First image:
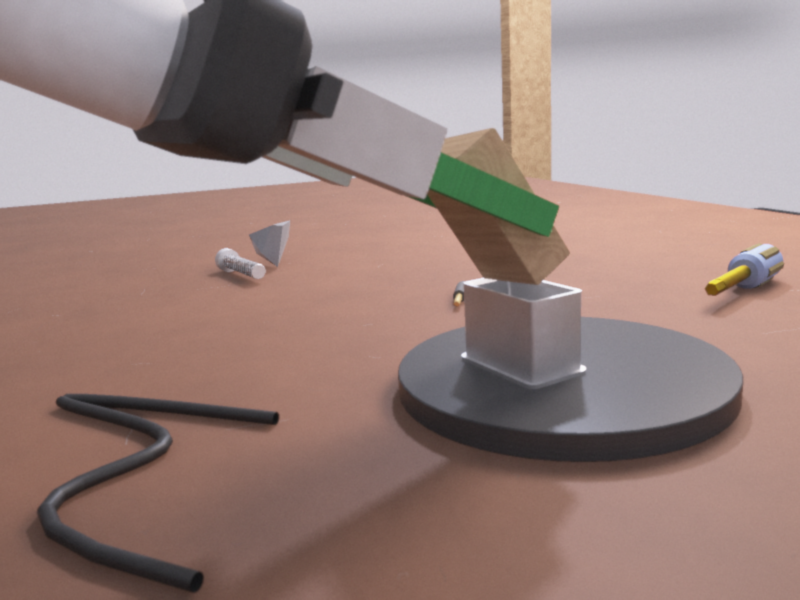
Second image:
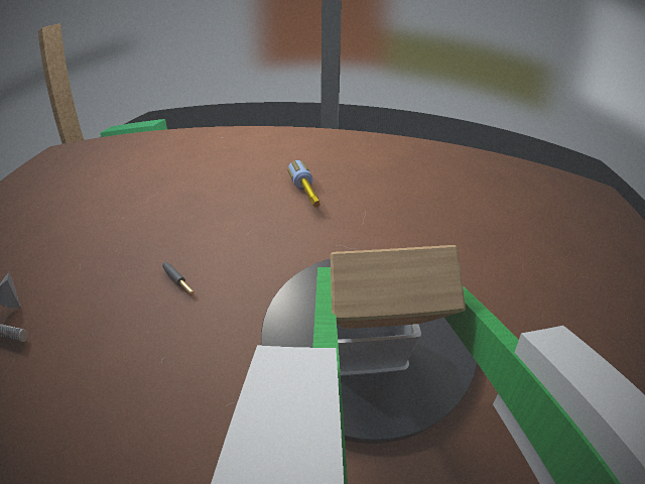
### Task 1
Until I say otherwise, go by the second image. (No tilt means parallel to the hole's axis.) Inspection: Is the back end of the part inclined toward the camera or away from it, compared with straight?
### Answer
The back end is inclined 32° toward the camera.
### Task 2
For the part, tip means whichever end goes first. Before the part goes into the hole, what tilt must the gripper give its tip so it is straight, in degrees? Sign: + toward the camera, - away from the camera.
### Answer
+32°
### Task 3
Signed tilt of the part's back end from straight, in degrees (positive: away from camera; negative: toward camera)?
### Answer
-32°
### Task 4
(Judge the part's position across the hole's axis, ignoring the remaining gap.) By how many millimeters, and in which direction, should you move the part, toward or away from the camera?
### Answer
2 mm toward the camera
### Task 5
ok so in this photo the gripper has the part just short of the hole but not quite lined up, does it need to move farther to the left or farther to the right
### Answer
farther to the left
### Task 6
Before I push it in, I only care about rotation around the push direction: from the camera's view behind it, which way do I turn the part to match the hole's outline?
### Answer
Counterclockwise
